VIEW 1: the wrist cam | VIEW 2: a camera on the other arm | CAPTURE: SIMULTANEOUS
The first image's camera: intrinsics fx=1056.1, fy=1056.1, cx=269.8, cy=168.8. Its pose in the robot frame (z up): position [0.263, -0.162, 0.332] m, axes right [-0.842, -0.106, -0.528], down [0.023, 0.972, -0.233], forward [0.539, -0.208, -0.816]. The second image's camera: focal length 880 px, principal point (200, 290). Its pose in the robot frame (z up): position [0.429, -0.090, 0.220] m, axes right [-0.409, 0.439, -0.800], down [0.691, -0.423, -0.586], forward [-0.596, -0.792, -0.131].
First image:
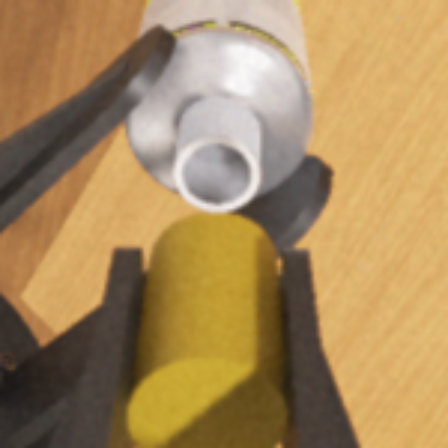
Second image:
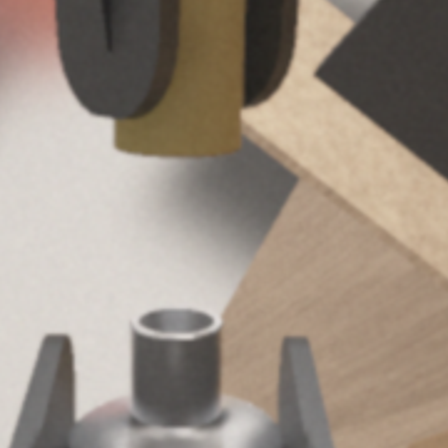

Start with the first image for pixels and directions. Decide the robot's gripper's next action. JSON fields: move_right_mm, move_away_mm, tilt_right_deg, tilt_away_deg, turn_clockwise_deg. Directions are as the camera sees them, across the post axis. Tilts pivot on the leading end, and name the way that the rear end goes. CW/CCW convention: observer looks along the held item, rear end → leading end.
{"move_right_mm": 0.0, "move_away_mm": 0.0, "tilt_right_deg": 0, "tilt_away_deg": 0, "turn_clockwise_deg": 0}
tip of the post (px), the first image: (217, 174)
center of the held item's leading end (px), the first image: (213, 265)
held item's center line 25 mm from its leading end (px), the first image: (208, 390)
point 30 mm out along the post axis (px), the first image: (212, 287)
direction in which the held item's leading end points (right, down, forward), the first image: [-0.03, -0.48, 0.87]
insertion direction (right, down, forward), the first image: [-0.03, -0.48, 0.87]
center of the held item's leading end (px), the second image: (177, 148)
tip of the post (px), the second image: (176, 320)
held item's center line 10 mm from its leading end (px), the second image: (177, 72)
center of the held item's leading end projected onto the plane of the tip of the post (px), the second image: (176, 320)
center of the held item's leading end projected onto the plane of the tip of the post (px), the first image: (217, 174)
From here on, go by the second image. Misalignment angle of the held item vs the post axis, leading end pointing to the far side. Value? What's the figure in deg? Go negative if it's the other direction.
0
